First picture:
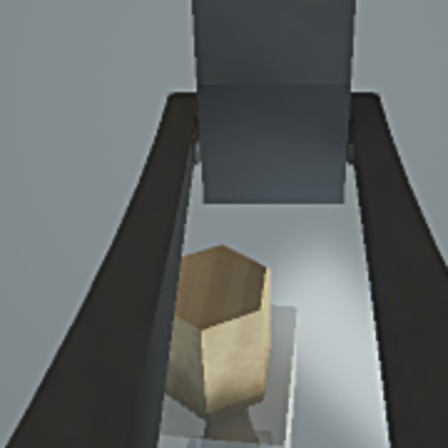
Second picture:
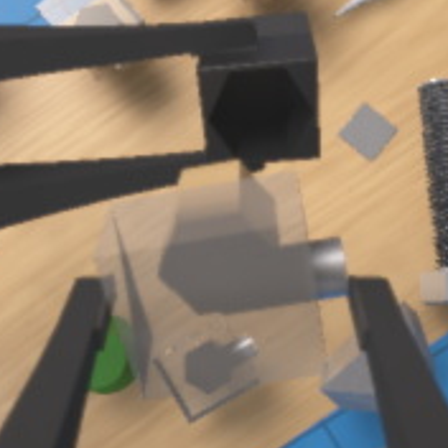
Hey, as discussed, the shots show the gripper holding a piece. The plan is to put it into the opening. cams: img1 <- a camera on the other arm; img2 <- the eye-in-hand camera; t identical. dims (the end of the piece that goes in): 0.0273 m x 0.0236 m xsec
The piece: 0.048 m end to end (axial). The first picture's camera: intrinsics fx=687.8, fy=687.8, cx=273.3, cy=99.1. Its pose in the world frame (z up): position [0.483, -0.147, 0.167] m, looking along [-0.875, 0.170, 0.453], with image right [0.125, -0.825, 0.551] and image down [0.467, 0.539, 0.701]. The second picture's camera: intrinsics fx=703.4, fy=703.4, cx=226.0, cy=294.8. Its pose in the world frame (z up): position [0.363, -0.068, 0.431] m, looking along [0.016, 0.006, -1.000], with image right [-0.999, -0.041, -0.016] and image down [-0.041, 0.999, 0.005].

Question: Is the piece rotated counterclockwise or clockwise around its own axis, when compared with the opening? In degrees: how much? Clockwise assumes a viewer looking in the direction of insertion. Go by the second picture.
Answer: counterclockwise, 6 degrees
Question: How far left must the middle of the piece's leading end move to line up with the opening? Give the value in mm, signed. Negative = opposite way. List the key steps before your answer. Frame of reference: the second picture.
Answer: Leading end at (220, 206), opening at (260, 115)
Gap along the axis ≈ 24.8 mm
Pushed straight in, it lands at (224, 165)
Its miss has a component of 33.4 px left
Scale that way ≈ 3.68 px/mm
Offset = 33.4 / 3.68 = 9.1 mm
So: -9.1
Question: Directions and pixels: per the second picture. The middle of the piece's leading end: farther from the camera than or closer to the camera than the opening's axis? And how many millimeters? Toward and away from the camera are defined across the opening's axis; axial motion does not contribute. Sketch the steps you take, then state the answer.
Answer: The second picture: leading end at (220, 206), opening at (260, 115)
The first picture: leading end at (212, 284), opening at (273, 161)
Let g be the gap along the axis, d the offset away from the second picture's camera, and s the offset to the right in the second picture
s ≈ -9.1 mm
In the second picture it looks 21.6 mm out along the axis: 0.34 g + 0.94 d + 0.07 s = 21.6
In the first picture it looks 26.7 mm out along the axis: 0.84 g + 0.07 d - 0.54 s = 26.7
Solving: g = 24.7 mm, d = 14.7 mm
So: farther, 14.7 mm
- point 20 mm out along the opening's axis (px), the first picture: (273, 234)
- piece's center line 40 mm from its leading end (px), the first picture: (220, 402)
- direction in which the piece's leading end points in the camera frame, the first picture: [0.00, -0.87, -0.50]
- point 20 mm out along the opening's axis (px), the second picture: (260, 144)
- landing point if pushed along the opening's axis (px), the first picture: (207, 191)
